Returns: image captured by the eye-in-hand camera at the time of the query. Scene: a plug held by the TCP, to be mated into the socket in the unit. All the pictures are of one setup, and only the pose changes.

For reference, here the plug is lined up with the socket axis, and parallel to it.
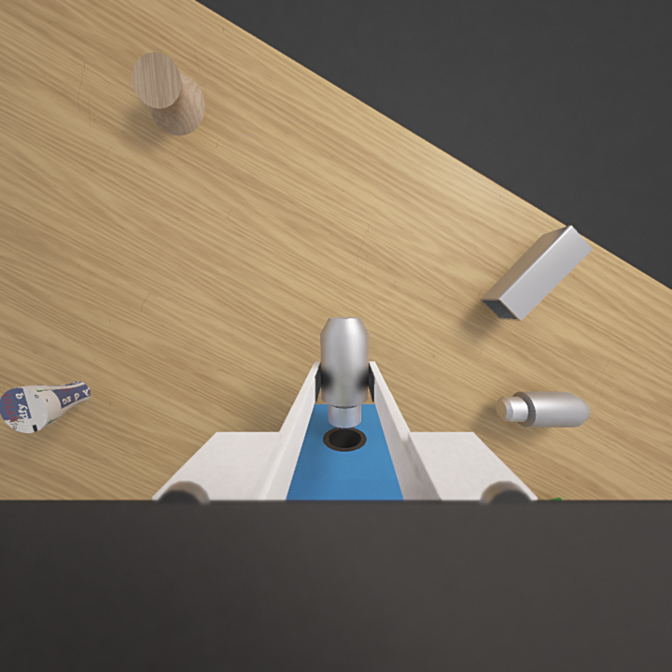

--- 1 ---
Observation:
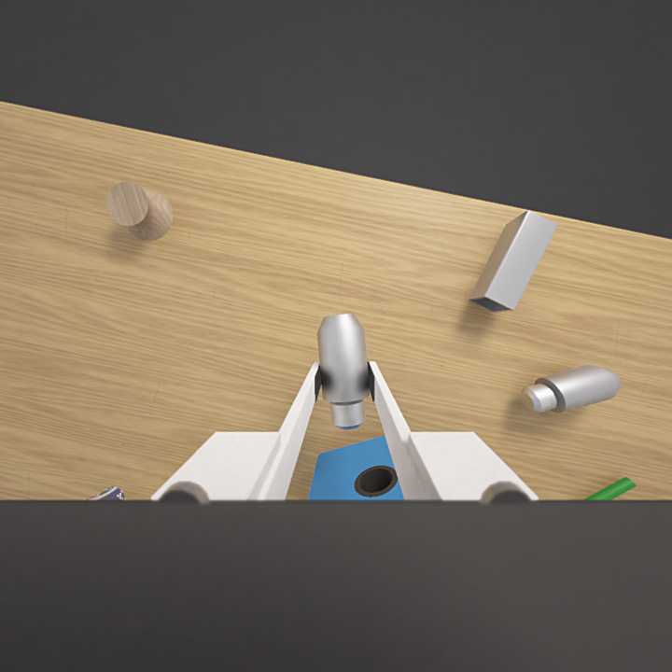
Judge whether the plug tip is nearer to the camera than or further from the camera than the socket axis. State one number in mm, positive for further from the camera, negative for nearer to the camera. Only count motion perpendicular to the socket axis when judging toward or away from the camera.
0.7

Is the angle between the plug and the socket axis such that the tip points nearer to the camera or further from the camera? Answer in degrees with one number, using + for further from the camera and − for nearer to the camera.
-1

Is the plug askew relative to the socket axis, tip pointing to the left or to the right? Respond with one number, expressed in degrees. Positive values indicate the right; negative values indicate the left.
-11

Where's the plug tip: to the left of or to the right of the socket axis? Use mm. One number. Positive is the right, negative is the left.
-4.7

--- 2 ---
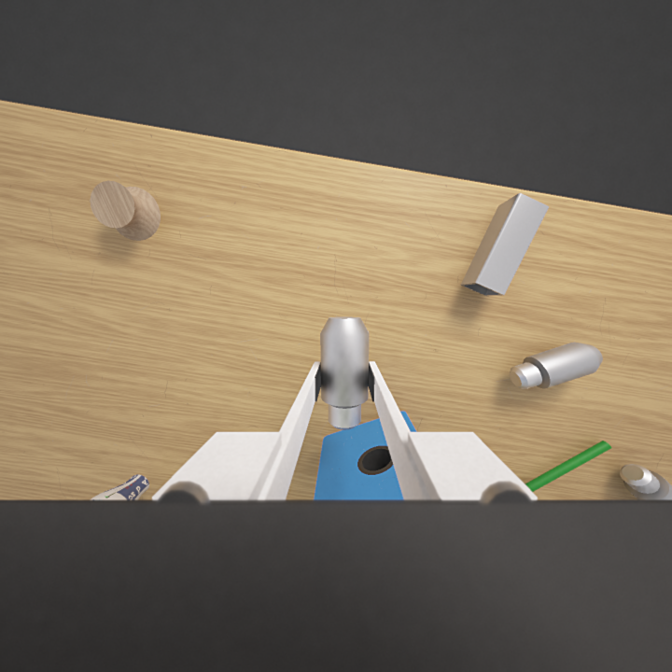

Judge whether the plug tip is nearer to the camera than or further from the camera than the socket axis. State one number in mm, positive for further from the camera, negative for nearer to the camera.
-5.6

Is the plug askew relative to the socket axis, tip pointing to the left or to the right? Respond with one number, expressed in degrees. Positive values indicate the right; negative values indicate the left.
-19

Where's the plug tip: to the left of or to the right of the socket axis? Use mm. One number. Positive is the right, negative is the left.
-9.0

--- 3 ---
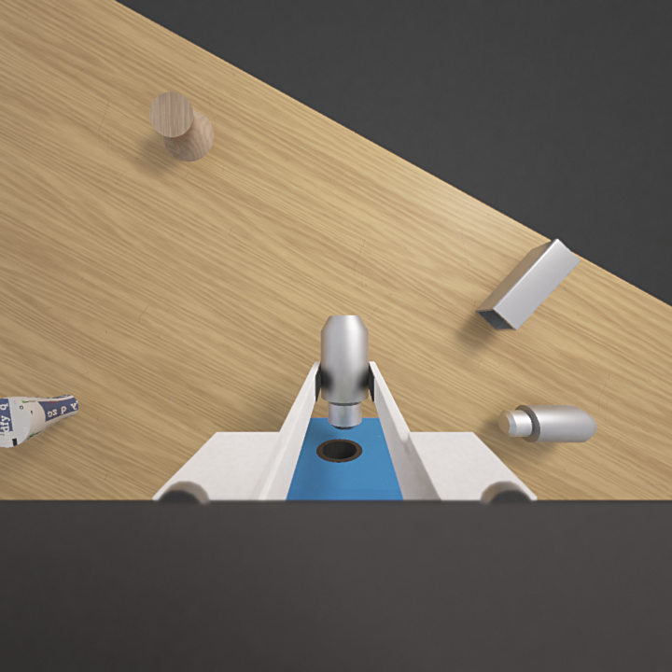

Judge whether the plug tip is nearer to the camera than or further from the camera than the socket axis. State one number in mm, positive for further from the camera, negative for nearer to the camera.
2.8

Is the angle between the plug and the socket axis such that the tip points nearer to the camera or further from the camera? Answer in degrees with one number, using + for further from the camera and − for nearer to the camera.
0

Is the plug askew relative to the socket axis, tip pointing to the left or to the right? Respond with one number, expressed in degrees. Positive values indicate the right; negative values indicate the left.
0

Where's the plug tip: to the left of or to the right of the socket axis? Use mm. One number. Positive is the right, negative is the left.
2.4

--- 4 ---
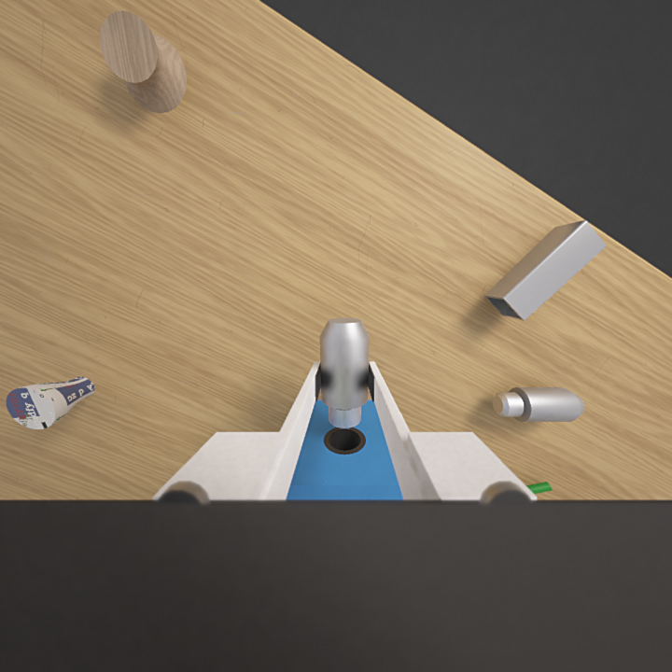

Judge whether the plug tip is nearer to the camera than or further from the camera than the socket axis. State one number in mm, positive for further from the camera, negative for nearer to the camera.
0.0

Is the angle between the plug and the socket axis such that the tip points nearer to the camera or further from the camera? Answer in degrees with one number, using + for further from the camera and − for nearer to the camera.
0

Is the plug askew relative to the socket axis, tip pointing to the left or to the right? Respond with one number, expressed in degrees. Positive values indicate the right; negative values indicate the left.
0

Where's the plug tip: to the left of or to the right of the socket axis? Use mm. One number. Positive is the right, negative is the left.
0.0

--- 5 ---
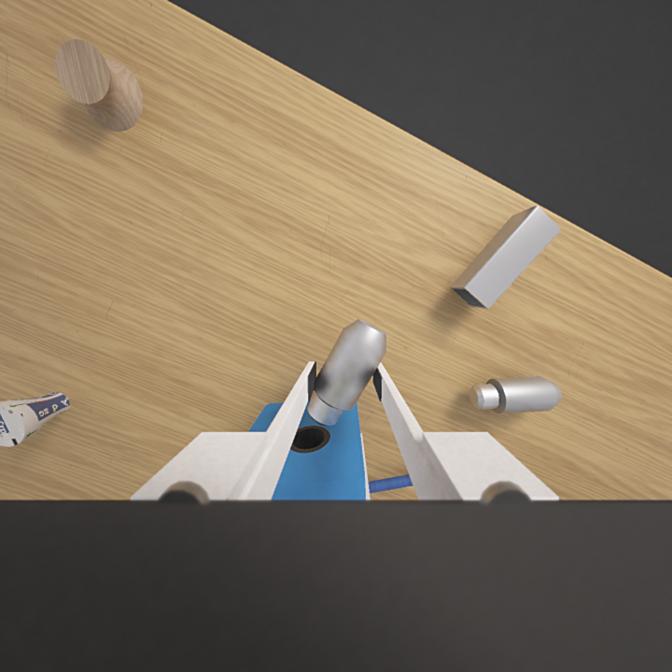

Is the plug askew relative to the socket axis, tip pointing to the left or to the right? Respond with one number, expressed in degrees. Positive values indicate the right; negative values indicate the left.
-31

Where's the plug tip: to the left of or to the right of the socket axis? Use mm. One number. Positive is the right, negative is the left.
6.5

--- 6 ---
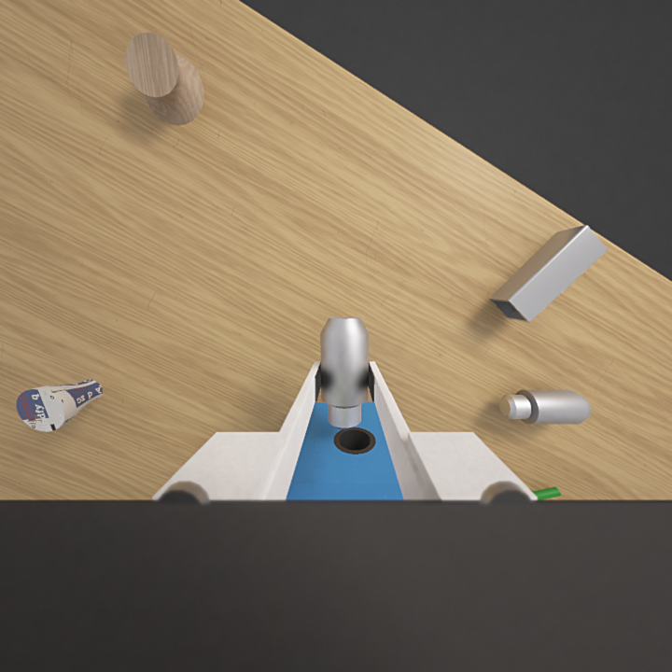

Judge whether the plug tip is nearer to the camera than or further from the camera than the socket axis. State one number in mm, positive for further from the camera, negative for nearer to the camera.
-3.2

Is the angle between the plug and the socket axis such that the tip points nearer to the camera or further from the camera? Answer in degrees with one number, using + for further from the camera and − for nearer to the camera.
-4

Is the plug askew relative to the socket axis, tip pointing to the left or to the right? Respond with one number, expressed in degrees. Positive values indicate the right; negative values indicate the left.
0

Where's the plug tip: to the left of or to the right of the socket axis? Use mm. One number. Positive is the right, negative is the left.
-5.0

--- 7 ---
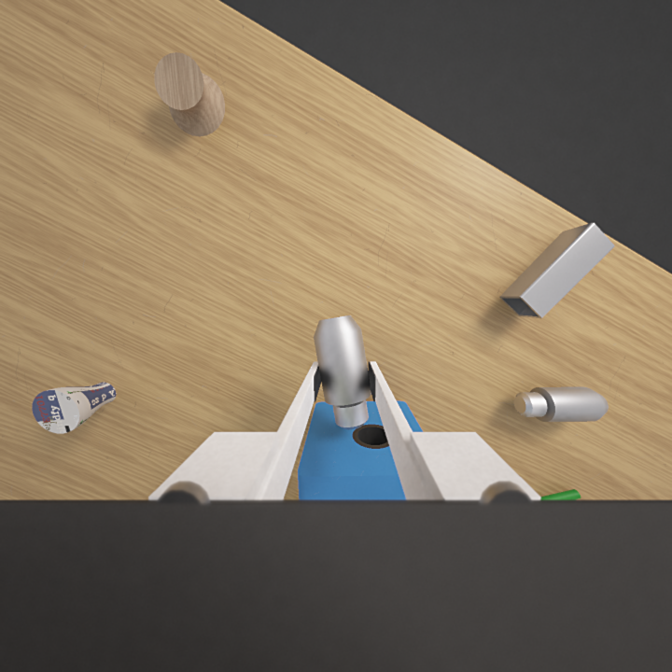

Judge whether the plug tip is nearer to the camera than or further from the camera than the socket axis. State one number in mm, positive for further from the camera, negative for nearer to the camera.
-5.1

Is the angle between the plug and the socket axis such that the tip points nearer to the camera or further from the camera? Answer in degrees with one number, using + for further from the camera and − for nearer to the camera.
-4

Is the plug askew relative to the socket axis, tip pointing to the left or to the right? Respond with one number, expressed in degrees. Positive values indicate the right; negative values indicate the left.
9

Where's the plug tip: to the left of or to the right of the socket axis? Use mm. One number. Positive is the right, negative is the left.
-10.1
